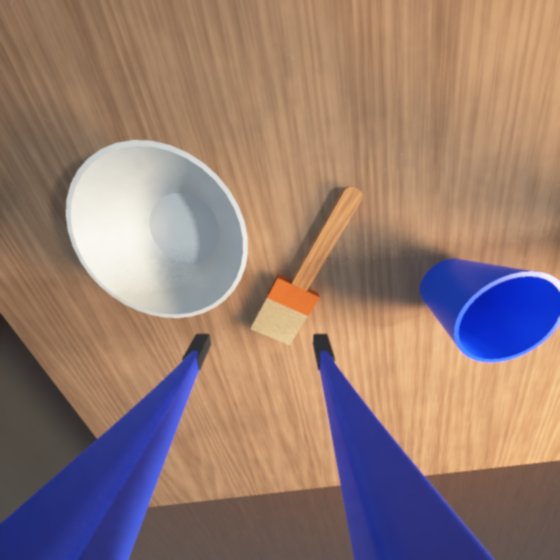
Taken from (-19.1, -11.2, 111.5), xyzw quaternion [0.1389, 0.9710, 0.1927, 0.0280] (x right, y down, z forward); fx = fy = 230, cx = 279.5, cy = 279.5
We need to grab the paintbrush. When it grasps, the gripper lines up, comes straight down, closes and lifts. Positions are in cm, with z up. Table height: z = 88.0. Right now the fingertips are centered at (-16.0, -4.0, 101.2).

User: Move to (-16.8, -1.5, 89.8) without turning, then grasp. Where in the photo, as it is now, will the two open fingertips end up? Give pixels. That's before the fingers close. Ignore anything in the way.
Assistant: (258, 288) and (312, 288)

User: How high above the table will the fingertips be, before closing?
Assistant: 1.8 cm

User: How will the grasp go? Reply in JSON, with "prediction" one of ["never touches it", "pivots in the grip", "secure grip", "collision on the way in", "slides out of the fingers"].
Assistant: {"prediction": "never touches it"}

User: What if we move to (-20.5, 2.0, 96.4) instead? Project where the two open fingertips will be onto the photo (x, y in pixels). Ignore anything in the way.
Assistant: (308, 348) and (377, 348)

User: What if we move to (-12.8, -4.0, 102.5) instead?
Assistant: (145, 370) and (255, 370)

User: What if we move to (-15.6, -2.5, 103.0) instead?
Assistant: (207, 388) and (318, 388)

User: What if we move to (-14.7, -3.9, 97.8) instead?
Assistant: (208, 314) and (288, 314)

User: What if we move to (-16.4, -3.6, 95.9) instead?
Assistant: (238, 298) and (311, 298)

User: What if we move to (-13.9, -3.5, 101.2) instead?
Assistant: (180, 354) and (278, 354)

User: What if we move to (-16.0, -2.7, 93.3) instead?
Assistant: (241, 295) and (304, 295)

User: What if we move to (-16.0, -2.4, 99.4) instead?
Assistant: (228, 341) and (314, 341)
